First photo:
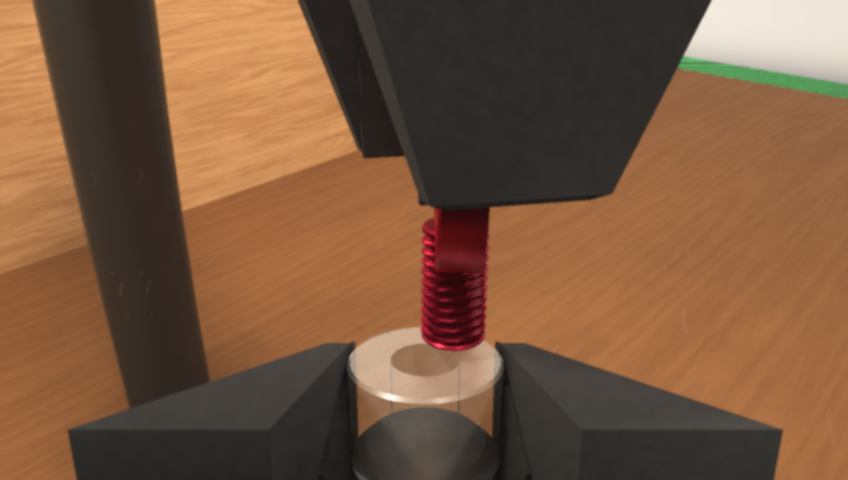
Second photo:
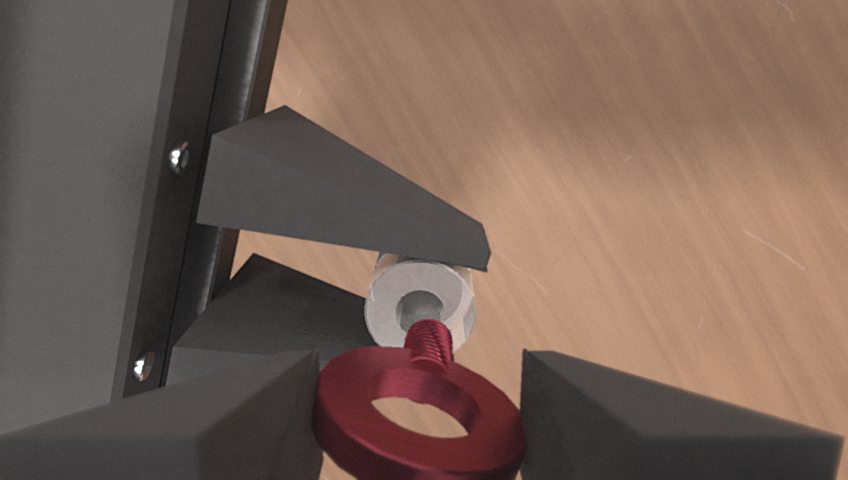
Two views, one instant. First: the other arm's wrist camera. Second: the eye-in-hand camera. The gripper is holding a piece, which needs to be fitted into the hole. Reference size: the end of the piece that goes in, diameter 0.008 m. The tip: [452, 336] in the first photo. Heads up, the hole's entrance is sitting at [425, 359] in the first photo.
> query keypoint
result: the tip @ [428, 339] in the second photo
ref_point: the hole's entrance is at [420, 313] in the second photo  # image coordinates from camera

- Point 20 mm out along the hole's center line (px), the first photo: [425, 195]
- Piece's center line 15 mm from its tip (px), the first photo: [455, 219]
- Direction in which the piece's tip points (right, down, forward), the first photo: [-0.01, 0.94, 0.34]
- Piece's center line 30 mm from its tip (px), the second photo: [416, 443]
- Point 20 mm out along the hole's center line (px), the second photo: [416, 369]
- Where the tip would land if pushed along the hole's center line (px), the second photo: [429, 335]
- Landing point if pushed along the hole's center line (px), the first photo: [452, 349]

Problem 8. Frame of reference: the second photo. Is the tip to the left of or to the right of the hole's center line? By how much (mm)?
Right, 1.7 mm

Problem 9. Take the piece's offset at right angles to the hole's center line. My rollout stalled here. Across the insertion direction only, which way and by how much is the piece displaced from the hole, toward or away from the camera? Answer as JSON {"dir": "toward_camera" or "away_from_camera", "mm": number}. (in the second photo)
{"dir": "away_from_camera", "mm": 3.8}

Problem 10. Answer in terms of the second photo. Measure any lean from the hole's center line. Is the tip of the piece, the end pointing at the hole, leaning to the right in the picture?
Yes

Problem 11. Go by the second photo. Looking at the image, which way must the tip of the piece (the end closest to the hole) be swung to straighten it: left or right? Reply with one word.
left

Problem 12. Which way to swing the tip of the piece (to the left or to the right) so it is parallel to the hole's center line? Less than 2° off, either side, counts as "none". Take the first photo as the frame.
none

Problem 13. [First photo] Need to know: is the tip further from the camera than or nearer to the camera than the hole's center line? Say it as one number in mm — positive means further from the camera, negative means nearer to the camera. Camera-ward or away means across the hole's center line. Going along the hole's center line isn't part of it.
2.6

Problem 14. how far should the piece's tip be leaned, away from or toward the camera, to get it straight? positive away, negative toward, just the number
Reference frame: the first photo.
-1.9°
